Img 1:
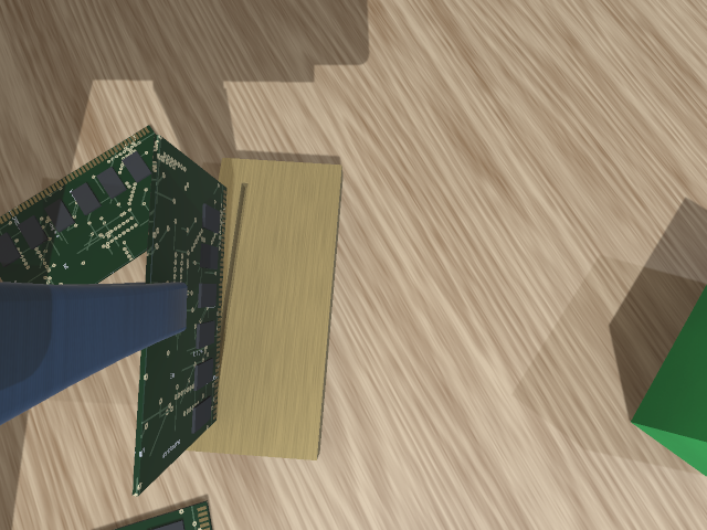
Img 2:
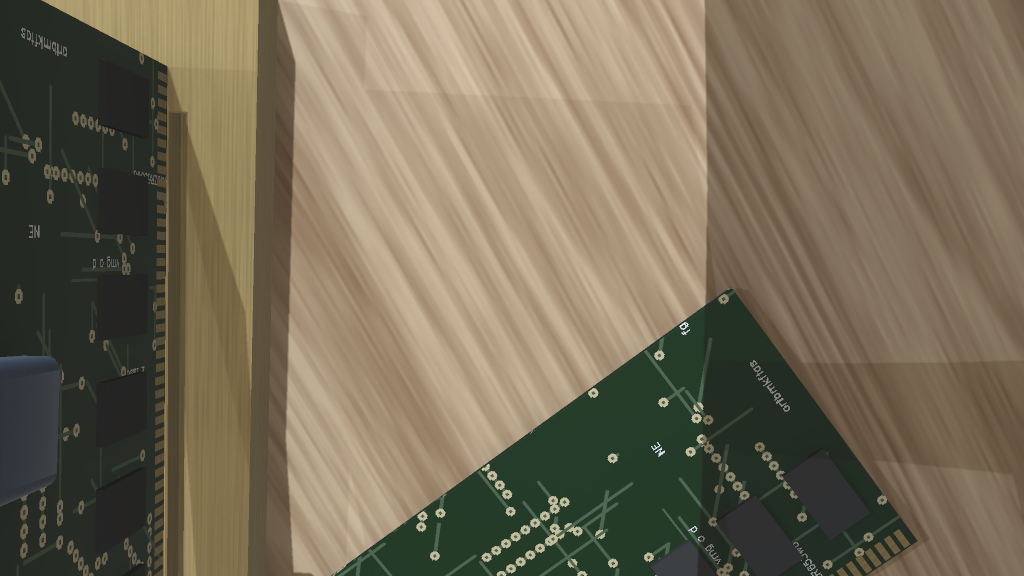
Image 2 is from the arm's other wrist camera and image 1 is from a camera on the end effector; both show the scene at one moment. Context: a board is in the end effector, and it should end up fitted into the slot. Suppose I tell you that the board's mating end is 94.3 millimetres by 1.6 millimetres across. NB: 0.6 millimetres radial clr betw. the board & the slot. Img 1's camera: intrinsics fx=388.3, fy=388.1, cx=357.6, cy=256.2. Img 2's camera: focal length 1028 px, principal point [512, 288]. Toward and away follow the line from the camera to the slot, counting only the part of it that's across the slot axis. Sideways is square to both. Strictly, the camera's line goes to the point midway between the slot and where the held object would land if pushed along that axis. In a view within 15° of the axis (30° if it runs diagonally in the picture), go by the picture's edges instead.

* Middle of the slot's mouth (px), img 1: [229, 284]
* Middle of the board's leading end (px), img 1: [220, 301]
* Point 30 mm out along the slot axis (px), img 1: [202, 270]
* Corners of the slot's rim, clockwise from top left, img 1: [241, 185], [247, 185], [216, 398], [209, 397]
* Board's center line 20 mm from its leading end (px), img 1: [201, 303]
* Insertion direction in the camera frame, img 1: [0.00, 0.24, 0.97]
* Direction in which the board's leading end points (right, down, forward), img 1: [-0.01, 0.08, 1.00]
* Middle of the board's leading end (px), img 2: [160, 373]
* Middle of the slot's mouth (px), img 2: [175, 409]
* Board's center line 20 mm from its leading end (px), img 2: [105, 389]
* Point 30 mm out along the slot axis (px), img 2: [101, 475]
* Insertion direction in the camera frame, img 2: [0.01, -0.18, 0.98]
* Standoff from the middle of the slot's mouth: 7.6 mm
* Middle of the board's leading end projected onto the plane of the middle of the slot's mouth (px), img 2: [176, 360]
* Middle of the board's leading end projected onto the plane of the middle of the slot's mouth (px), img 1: [226, 303]
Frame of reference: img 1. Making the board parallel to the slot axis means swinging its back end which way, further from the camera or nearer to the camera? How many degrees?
4° further
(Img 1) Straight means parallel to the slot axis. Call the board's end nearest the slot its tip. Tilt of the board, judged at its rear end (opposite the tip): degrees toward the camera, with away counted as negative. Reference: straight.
4°
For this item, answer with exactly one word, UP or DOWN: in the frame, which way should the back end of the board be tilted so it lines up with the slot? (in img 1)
UP
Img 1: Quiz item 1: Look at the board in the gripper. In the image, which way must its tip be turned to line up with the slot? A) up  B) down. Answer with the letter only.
B
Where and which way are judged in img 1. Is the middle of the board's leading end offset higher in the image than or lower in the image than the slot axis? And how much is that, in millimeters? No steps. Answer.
7.7 mm lower
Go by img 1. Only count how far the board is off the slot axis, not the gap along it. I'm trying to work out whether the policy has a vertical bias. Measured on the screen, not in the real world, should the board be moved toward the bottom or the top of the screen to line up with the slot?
Top
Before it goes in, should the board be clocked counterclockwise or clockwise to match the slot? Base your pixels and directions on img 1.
clockwise
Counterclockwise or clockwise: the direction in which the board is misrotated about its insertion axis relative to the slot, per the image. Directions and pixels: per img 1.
counterclockwise
